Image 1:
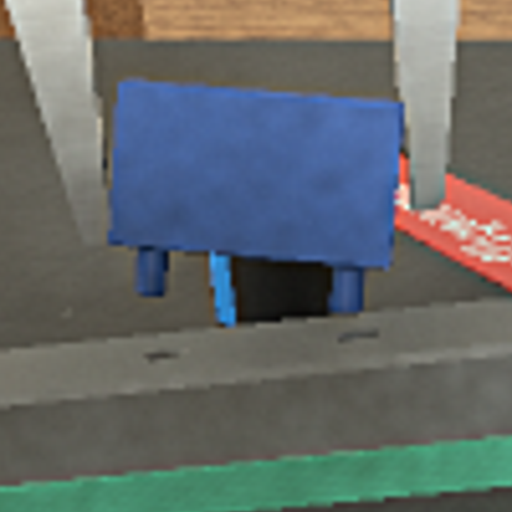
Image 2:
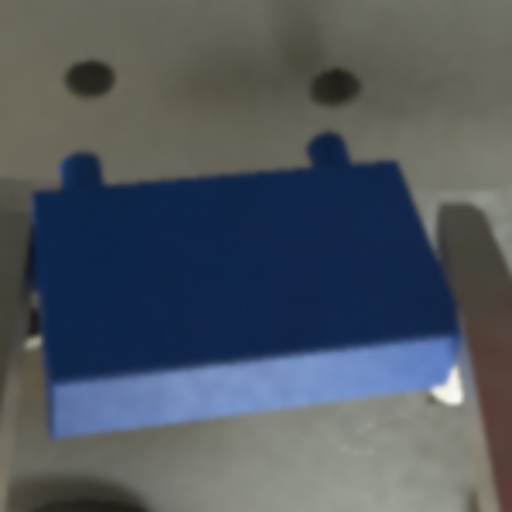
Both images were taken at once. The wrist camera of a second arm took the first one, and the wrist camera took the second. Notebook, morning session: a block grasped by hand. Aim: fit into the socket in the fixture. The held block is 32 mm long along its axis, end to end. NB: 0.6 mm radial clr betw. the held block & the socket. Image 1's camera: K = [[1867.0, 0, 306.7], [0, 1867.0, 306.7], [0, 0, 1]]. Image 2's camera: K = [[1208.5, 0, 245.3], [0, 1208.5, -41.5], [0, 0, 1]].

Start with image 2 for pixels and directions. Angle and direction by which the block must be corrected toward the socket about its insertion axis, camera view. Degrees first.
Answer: 2.4° counterclockwise
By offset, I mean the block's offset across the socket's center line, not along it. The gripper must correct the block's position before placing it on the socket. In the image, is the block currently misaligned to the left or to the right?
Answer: To the left
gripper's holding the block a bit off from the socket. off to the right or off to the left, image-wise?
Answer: to the left
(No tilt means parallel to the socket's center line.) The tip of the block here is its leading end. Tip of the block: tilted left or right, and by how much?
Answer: Left by 10.8°
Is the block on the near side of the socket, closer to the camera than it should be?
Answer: No
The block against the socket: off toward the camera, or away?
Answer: away
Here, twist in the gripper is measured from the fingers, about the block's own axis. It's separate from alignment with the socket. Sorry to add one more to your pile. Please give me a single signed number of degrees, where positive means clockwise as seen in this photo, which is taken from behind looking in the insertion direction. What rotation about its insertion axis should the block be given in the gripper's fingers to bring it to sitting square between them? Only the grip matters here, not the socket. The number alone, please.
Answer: -6.4
